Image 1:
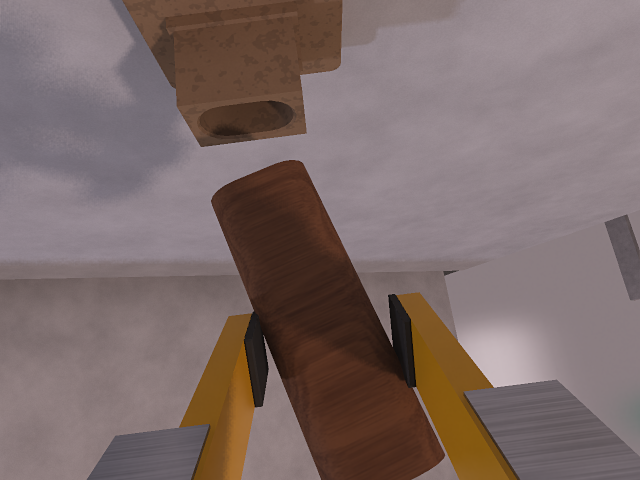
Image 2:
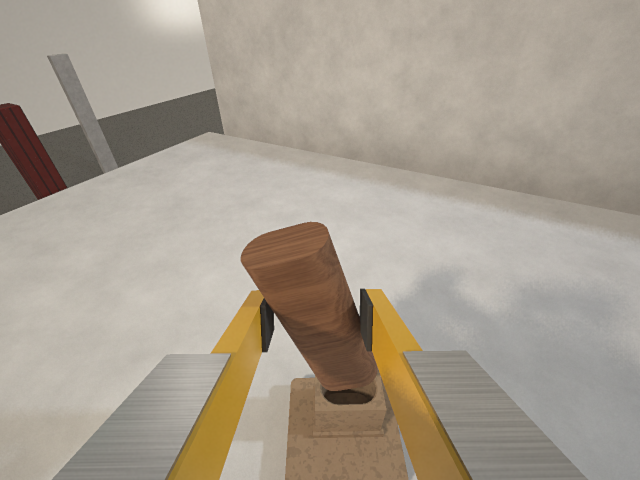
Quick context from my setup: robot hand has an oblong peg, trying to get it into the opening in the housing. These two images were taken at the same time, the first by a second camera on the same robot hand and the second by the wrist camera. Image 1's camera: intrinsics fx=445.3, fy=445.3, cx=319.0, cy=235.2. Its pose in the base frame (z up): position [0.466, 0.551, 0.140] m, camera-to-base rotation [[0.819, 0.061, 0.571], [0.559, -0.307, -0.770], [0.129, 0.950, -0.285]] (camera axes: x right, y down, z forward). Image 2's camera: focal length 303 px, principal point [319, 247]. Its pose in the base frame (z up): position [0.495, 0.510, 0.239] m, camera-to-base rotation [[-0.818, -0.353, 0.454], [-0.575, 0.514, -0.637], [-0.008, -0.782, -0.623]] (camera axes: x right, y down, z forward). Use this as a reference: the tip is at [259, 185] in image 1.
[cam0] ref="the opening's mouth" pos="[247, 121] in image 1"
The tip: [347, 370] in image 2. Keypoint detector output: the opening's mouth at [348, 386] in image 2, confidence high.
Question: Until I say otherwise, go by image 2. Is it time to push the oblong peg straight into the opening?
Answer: No. Swing the oblong peg's back end 16.1 degrees to the right and 5.0 degrees away from the viewer, pivoting on its tip. Move the oblong peg 2 mm to the right and 6 mm away from the viewer. Then slide it straight in.
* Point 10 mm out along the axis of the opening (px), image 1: [249, 145]
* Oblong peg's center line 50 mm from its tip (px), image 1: [318, 320]
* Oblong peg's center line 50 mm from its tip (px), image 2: [321, 320]
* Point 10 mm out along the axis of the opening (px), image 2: [349, 378]
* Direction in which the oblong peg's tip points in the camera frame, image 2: [0.29, 0.72, 0.62]
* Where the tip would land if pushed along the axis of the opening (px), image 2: [345, 395]
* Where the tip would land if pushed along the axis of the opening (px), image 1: [251, 112]
